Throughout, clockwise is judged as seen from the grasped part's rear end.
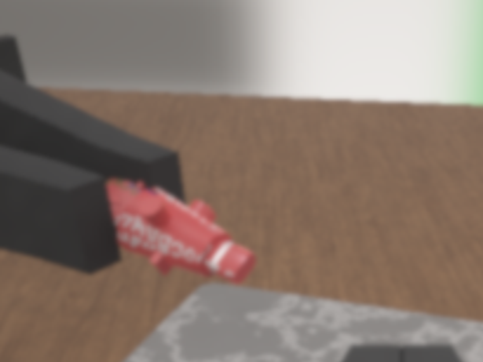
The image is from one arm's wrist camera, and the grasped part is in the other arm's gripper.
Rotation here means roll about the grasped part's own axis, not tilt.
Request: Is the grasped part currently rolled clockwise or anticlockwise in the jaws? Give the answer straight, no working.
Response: Clockwise
